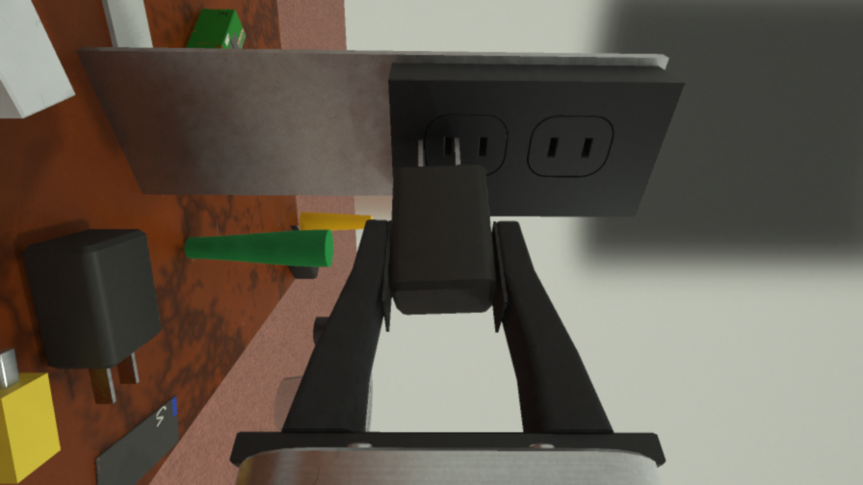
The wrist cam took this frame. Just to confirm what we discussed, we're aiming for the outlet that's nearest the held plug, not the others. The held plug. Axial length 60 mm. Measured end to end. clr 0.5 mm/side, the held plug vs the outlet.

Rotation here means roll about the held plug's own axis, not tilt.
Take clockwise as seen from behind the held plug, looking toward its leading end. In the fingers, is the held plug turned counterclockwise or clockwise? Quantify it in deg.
4 degrees counterclockwise
